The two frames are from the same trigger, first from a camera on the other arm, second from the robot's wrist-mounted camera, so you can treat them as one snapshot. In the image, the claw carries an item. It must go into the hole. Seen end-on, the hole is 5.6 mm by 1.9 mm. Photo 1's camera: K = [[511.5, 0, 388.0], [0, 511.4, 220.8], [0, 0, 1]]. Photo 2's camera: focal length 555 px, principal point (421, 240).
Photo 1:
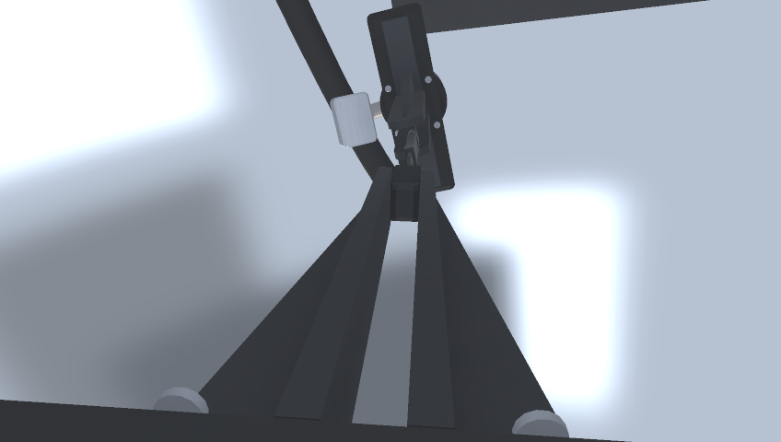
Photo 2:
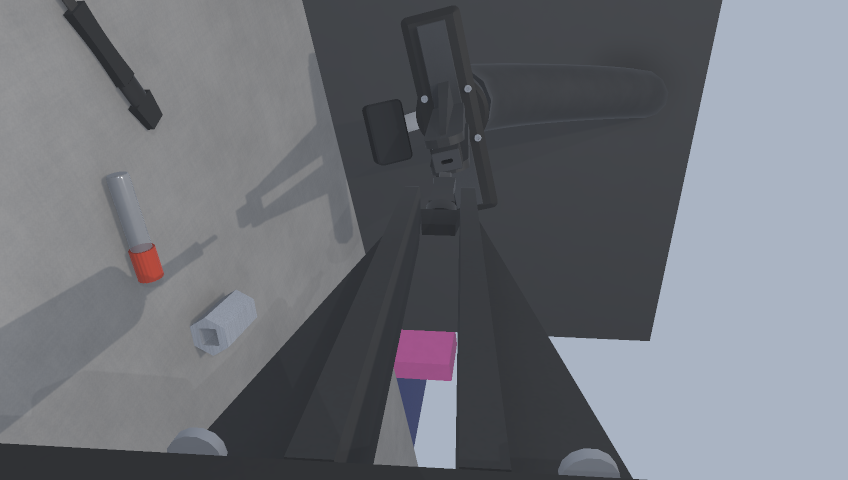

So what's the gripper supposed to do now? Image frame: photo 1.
Twist the item 14° anticlockwise, as seen from its back end. Then slide it straight in.
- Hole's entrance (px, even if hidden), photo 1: (407, 182)
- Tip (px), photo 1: (409, 166)
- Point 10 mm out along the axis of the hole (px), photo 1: (408, 175)
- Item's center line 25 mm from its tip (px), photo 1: (411, 152)
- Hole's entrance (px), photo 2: (446, 161)
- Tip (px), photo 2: (445, 173)
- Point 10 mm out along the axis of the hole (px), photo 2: (446, 166)
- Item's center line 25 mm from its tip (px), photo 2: (443, 189)
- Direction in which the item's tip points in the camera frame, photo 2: [0.07, -0.35, 0.94]
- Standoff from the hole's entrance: 24.4 mm
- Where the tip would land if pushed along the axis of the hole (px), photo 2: (447, 161)
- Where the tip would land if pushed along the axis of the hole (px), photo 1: (407, 182)
